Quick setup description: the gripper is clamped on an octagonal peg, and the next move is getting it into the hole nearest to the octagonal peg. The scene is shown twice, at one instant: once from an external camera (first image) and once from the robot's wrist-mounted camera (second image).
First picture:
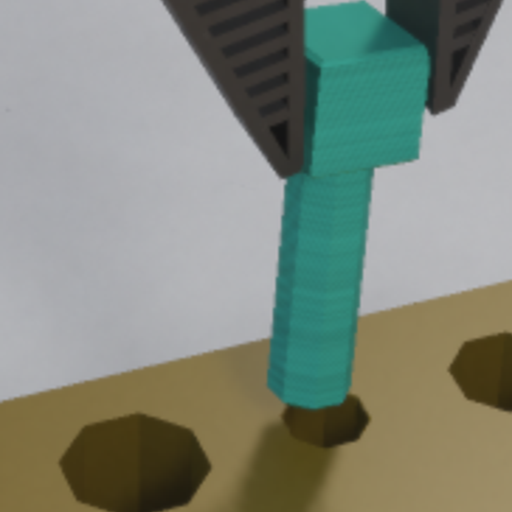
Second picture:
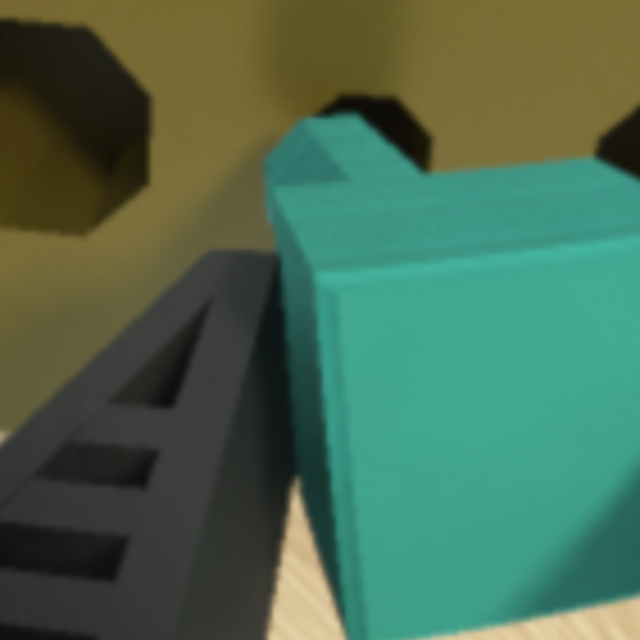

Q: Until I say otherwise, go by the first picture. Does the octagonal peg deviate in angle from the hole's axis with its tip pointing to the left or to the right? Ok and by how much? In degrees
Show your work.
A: Tip at [308, 391]
50 mm back along its center line: [331, 154]
If it were straight, that would be at [318, 187]
The difference has a component of 11.1 px to the right
At about 5.59 px/mm, that's 11.1 / 5.59 = 2.0 mm
Its back end leans asin(2.0 / 50) = 2° that way, so its tip points to the left
Answer: 2° left

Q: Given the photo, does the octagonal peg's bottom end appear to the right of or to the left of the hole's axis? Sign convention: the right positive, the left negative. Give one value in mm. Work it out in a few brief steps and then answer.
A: Tip at [308, 391], hole at [326, 417]
Gap along the axis ≈ 8.0 mm
Pushed straight in, it lands at [306, 421]
Its miss has a component of 19.2 px to the left
Scale that way ≈ 5.25 px/mm
Offset = 19.2 / 5.25 = 3.7 mm
Answer: -3.7

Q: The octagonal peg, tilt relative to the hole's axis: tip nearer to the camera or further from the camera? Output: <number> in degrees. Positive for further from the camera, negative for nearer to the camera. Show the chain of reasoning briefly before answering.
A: If it were straight, the octagonal peg would be seen about 47° from end-on
It's seen about 60° from end-on
Its back end leans 60 - 47 = 13° further from the camera, so its tip points nearer to the camera
Answer: -13
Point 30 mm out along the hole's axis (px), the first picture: [332, 300]
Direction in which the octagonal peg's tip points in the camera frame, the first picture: [-0.13, 0.85, 0.50]
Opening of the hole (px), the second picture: [364, 159]
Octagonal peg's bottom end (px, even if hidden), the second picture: [330, 181]
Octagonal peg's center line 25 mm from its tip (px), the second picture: [371, 235]
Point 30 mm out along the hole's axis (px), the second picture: [374, 271]
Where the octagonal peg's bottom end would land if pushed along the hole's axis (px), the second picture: [330, 156]
